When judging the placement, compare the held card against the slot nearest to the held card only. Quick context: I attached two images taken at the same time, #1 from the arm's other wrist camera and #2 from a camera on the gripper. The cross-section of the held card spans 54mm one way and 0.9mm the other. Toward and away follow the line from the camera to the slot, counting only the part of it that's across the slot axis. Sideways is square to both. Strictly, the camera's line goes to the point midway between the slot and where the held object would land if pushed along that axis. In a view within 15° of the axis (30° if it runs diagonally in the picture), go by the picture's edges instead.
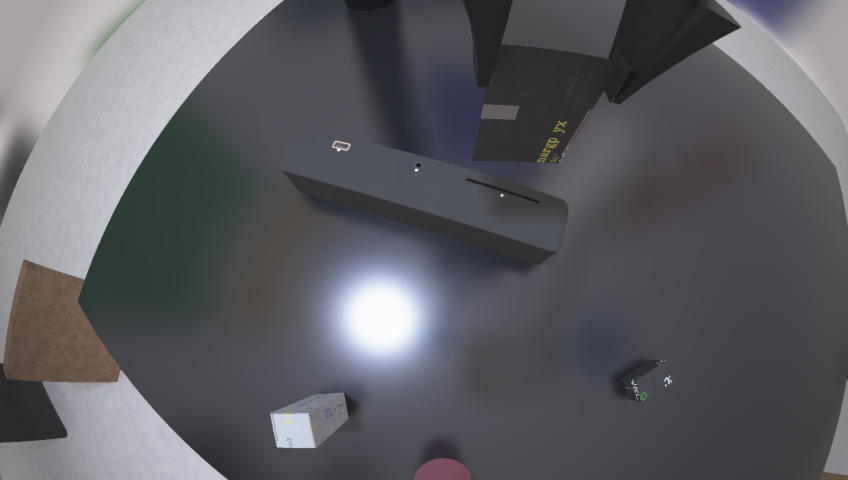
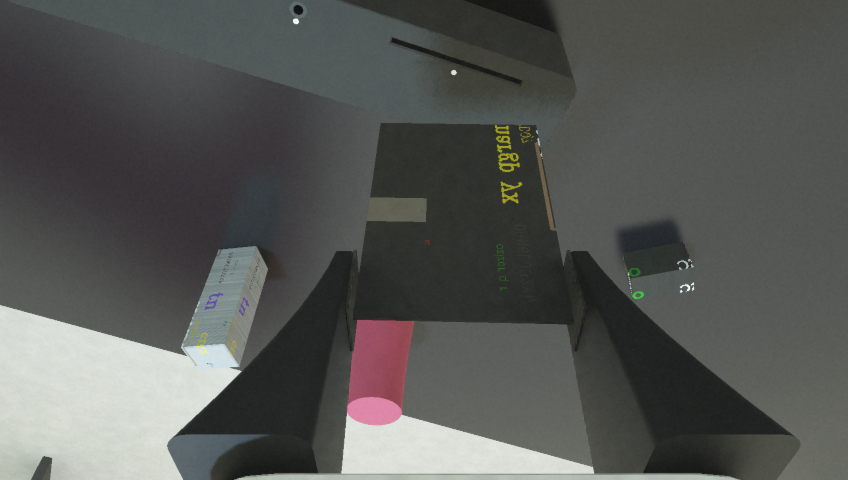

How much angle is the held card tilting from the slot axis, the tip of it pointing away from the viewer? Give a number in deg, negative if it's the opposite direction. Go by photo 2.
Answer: 0
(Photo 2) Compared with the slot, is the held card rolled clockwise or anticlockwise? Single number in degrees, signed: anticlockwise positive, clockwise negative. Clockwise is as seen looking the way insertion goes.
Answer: 19
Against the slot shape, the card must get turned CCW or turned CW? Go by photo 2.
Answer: CW
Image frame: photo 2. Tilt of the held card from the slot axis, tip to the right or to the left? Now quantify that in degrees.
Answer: 0°
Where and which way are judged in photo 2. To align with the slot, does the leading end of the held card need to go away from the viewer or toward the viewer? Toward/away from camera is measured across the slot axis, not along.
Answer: toward
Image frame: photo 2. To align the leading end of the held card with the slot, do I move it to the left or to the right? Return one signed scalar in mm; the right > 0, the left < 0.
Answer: 0.5
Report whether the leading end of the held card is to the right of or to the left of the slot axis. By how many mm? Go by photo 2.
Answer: left, 0.5 mm
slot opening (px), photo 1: [503, 190]
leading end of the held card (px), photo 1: [516, 161]
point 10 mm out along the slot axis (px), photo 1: [506, 183]
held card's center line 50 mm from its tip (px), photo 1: [539, 107]
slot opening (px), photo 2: [457, 62]
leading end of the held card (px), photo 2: [458, 124]
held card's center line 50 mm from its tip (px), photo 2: [460, 221]
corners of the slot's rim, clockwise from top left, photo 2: [393, 38], [521, 80], [519, 85], [391, 43]
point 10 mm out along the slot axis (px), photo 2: [458, 75]
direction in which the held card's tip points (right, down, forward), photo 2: [0.03, -0.70, 0.71]
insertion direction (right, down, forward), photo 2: [0.03, -0.70, 0.71]
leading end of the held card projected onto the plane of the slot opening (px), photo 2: [456, 65]
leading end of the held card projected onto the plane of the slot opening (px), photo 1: [502, 191]
